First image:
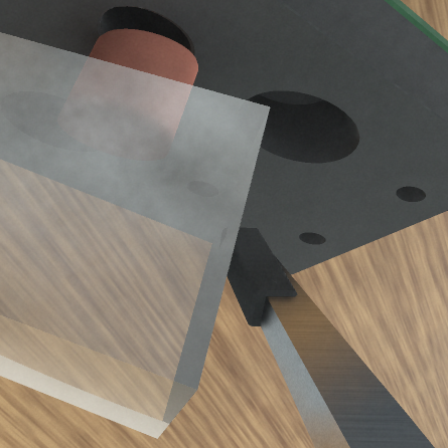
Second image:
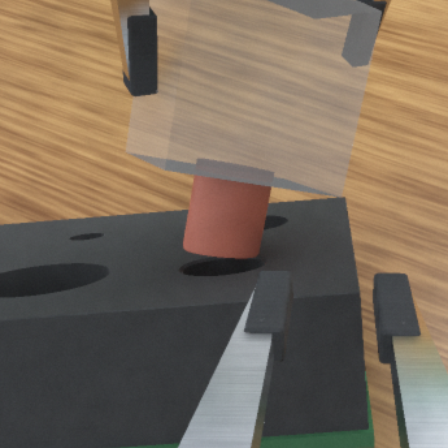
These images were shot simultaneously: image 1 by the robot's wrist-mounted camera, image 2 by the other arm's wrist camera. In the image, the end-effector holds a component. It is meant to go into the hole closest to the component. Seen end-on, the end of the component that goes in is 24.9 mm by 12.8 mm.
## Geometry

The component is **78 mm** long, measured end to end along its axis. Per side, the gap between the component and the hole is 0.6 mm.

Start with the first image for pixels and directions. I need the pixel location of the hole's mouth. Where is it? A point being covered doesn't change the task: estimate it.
(147, 40)

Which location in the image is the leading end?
(147, 52)

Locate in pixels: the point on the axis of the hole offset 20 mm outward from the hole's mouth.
(153, 103)

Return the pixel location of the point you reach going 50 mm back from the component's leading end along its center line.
(74, 222)

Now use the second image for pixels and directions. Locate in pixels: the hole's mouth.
(223, 265)

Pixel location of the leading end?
(221, 252)

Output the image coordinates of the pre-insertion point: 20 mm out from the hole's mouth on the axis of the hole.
(212, 203)

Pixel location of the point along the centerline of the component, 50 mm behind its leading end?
(251, 86)

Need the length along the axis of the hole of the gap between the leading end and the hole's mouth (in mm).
4 mm

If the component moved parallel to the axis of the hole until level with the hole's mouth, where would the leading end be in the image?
(223, 265)

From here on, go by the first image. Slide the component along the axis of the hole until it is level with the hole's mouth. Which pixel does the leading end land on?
(146, 40)

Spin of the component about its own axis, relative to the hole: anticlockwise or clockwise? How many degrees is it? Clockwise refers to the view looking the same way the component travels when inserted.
Anticlockwise, 34°

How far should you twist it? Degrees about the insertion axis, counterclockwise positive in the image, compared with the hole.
-34

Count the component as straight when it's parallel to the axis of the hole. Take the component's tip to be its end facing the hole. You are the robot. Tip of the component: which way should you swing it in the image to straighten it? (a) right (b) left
b

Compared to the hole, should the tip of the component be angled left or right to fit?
Left.

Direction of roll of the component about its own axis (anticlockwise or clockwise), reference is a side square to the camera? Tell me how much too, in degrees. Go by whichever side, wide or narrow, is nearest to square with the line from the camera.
Anticlockwise, 10°

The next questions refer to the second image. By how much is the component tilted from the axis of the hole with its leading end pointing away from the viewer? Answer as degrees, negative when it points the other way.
-8

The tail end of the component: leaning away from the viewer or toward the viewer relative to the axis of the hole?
Away
